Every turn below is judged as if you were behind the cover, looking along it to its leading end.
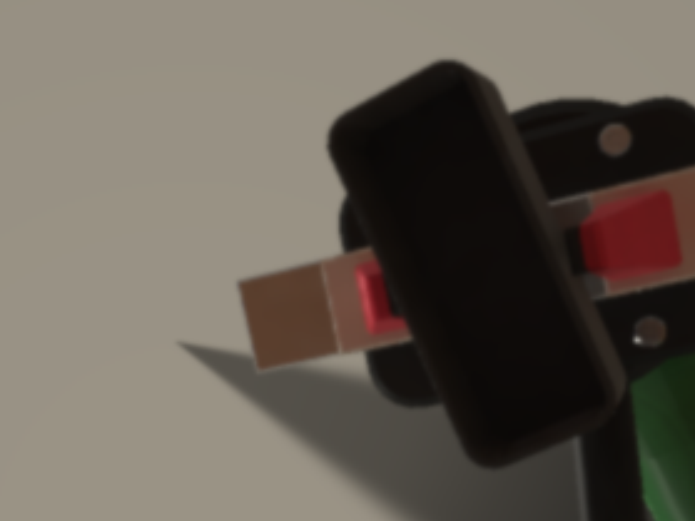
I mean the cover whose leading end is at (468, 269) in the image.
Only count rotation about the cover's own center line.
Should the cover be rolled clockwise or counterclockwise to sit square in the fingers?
counterclockwise
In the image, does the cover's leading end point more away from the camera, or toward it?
toward
